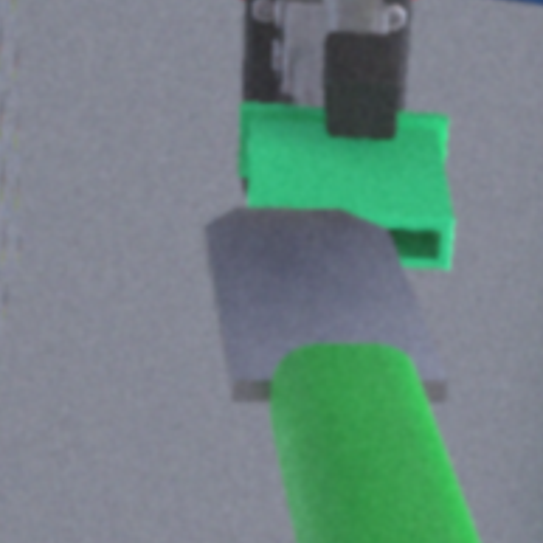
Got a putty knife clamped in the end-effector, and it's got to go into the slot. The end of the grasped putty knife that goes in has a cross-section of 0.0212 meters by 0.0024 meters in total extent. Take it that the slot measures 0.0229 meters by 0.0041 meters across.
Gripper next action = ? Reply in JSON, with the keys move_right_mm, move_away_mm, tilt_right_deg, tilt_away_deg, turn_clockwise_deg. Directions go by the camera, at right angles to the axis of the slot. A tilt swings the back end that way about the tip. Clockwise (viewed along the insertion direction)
{"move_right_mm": 7.3, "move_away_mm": 9.2, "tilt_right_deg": -6, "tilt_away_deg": 3, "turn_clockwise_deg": 0}
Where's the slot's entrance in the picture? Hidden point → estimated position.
(350, 240)
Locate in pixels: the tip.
(289, 212)
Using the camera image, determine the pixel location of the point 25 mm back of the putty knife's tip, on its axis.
(312, 293)
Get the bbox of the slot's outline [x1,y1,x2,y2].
[259, 221, 441, 259]
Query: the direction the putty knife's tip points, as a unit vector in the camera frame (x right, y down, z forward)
[-0.18, -0.48, 0.86]
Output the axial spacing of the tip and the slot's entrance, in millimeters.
11.1
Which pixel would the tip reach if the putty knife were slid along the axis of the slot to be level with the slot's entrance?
(288, 175)
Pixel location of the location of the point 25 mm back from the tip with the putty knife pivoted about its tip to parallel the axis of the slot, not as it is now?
(291, 305)
